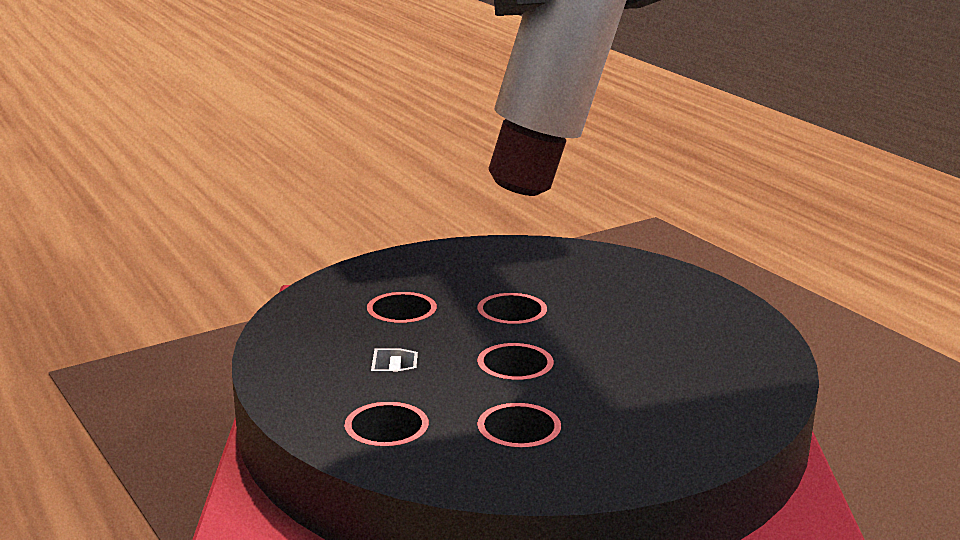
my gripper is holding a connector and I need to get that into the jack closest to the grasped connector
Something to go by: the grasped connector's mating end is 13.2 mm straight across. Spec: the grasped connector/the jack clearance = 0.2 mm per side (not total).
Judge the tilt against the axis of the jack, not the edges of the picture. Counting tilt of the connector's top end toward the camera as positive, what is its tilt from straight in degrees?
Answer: -5°

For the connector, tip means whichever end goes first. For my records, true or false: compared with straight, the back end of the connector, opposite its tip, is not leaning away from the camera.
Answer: False

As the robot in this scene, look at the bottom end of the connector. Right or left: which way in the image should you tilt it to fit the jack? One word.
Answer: right

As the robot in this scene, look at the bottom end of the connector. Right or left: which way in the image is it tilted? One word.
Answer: left

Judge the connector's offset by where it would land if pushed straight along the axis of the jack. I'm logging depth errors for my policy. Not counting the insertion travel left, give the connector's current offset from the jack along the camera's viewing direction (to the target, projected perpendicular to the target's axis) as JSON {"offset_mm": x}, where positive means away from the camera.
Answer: {"offset_mm": 2.0}

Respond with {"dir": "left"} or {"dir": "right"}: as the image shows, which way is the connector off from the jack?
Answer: {"dir": "left"}
